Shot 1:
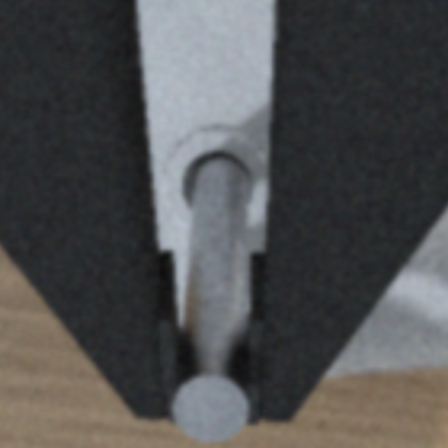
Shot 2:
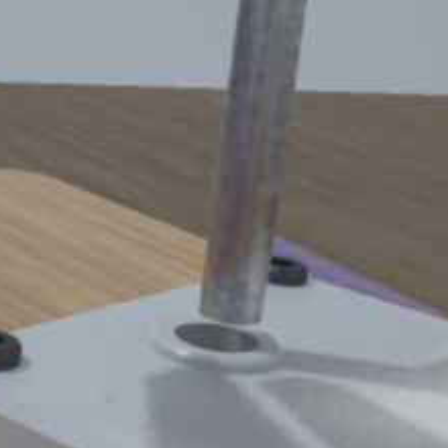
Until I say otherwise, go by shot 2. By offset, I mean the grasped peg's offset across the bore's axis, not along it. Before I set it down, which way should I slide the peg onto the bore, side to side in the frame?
Left
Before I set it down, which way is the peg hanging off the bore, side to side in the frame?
Right
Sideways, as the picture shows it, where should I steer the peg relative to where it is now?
Further left
